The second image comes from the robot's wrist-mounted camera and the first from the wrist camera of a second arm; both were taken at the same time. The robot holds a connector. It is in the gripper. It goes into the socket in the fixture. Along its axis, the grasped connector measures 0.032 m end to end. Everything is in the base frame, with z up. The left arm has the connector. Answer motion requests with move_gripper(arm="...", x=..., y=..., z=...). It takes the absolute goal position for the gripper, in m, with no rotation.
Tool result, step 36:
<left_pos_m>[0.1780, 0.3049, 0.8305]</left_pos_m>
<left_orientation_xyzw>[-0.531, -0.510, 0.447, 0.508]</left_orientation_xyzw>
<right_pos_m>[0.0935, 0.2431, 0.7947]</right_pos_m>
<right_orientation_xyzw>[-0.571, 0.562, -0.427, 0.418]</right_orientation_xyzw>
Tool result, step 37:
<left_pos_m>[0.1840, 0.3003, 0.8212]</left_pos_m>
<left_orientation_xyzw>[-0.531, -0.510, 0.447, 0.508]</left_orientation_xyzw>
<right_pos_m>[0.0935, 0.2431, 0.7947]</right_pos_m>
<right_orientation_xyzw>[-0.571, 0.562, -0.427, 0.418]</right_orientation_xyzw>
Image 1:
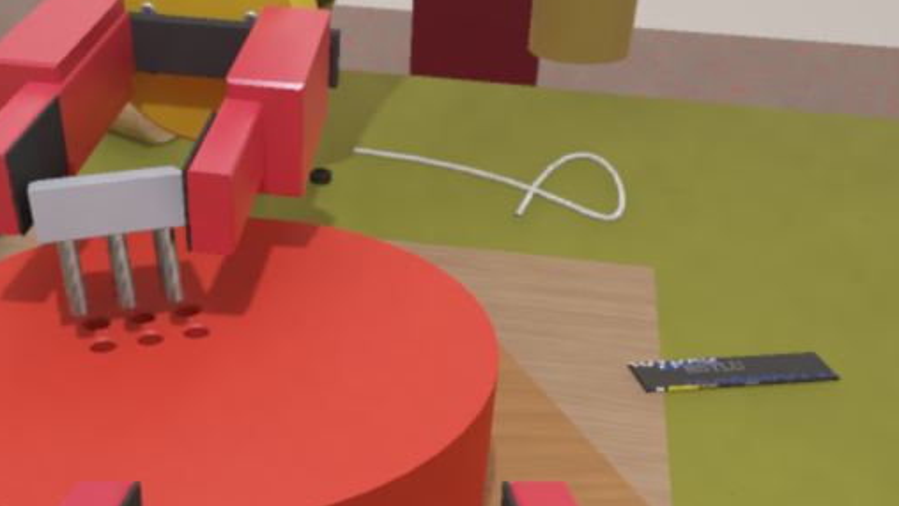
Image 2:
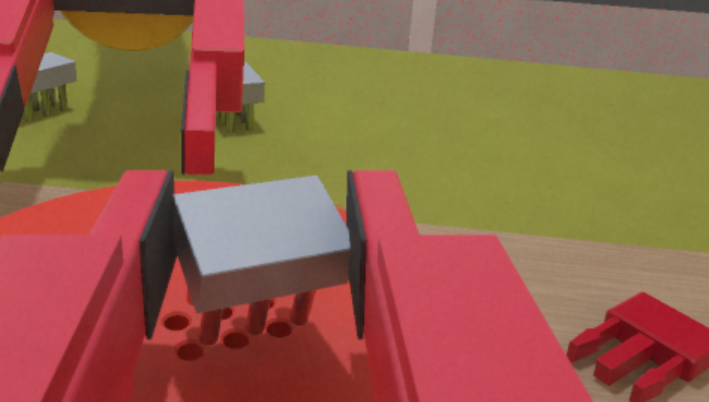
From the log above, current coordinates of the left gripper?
[0.1840, 0.3003, 0.8212]

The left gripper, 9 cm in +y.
move_gripper(arm="left", x=0.1840, y=0.3903, z=0.8212)

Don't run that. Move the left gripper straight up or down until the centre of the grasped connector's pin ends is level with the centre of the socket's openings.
move_gripper(arm="left", x=0.1840, y=0.3003, z=0.8149)
